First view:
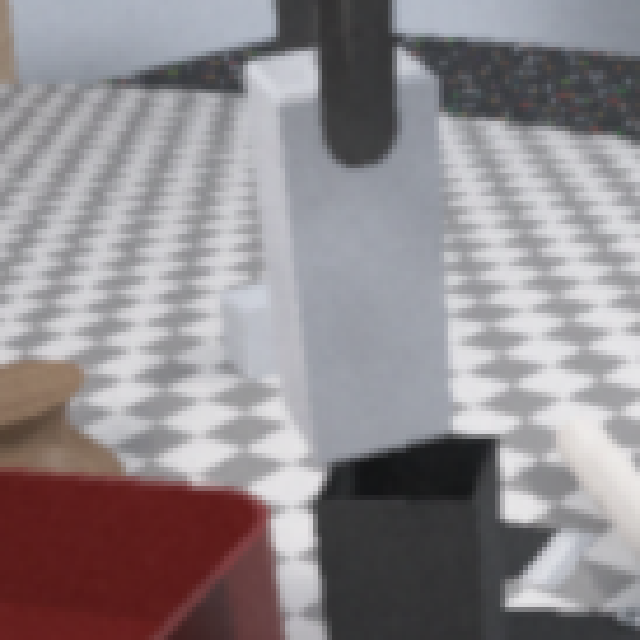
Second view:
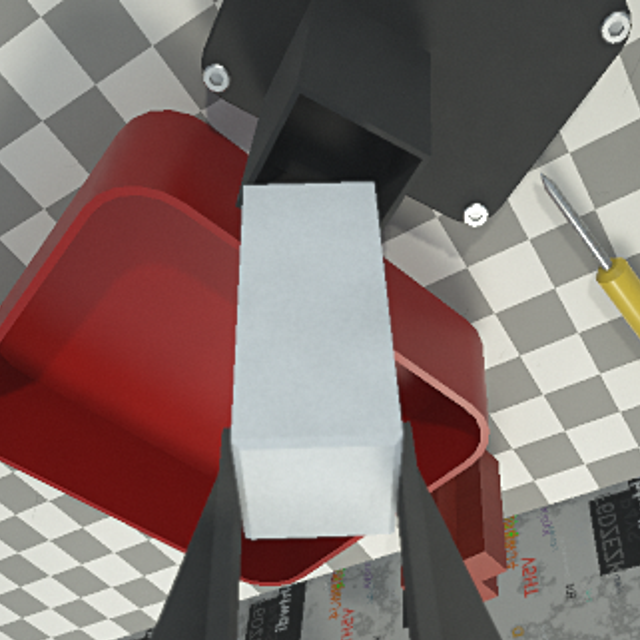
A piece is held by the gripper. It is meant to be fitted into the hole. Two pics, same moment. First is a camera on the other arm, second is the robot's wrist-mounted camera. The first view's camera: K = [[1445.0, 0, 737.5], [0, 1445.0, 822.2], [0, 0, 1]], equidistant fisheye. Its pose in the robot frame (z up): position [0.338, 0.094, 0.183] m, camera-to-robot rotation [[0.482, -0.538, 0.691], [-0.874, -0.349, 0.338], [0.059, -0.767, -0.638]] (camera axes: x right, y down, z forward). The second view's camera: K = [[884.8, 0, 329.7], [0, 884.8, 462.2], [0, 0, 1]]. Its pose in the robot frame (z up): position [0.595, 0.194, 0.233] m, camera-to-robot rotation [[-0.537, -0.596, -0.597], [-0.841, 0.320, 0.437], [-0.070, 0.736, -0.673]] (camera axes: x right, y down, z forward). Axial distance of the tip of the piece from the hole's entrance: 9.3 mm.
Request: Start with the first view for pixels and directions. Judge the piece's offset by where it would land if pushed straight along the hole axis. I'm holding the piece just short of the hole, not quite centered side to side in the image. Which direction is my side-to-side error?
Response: Leftward.

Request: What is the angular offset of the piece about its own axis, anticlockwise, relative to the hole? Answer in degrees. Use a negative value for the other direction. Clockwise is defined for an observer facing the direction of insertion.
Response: +28.0

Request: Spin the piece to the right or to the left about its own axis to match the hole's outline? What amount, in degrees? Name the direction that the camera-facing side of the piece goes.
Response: Left, 28.0°

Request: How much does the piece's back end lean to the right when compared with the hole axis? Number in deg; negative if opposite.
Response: -1.4

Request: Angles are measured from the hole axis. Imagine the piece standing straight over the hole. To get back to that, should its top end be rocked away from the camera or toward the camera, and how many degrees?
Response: Away from the camera, 6.5 degrees.

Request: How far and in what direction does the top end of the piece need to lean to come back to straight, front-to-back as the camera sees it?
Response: 6.5° away from the camera
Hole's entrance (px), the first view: [408, 466]
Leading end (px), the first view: [366, 420]
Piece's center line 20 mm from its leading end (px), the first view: [357, 323]
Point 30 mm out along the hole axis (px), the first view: [400, 314]
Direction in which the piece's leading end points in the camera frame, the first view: [-0.06, 0.69, 0.72]
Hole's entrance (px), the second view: [330, 182]
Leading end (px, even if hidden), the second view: [310, 234]
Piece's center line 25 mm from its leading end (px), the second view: [313, 315]
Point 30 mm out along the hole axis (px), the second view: [319, 267]
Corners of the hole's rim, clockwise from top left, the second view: [299, 93], [422, 159], [356, 259], [243, 204]
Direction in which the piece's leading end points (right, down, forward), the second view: [-0.03, -0.77, 0.64]
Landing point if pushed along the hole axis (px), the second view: [314, 209]
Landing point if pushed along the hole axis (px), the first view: [369, 466]

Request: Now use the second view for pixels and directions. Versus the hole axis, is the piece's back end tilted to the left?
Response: No
